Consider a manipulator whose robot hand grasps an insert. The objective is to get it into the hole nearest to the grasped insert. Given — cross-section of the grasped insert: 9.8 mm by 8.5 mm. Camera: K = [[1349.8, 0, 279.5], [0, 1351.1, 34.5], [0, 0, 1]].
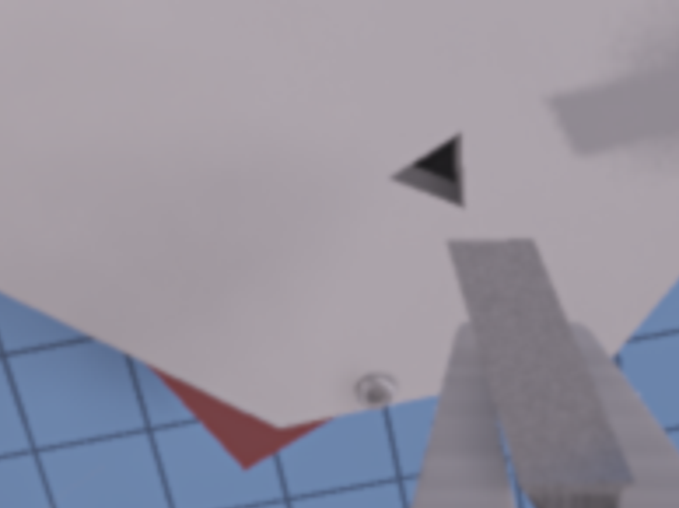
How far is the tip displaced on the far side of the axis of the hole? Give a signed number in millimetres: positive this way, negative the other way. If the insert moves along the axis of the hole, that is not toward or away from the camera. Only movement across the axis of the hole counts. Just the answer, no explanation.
-3.3
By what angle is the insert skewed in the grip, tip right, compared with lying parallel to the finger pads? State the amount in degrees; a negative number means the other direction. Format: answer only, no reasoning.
-2
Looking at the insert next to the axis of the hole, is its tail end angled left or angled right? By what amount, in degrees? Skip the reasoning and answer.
0 deg
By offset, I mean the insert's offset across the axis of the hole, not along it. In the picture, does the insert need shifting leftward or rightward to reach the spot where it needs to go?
It needs shifting leftward.
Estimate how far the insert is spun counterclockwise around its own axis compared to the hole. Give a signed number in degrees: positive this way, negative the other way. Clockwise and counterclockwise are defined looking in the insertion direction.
-35
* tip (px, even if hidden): (487, 258)
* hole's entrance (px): (437, 173)
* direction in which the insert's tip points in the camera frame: [-0.04, -0.38, 0.93]
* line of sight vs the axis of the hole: 29 deg
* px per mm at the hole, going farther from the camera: 6.7
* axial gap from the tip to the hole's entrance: 27.4 mm
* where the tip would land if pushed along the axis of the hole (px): (449, 146)
